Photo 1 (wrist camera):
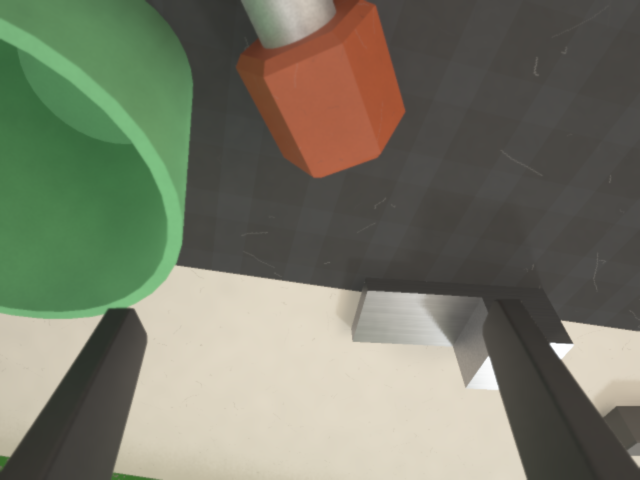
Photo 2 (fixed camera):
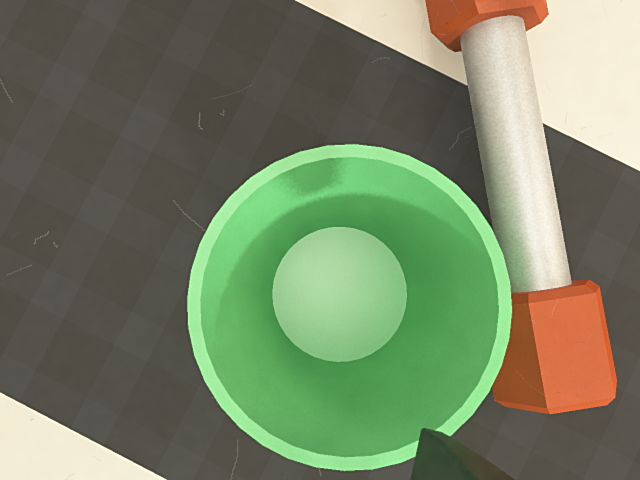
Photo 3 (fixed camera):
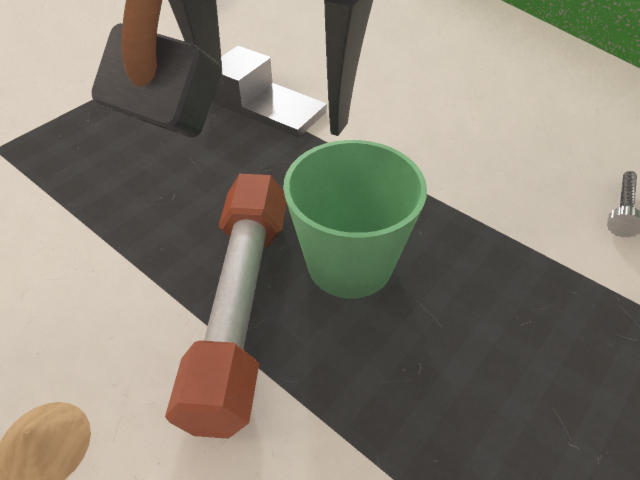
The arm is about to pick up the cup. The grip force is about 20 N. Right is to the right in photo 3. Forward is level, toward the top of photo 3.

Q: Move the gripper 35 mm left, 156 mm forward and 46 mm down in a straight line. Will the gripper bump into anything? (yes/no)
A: no
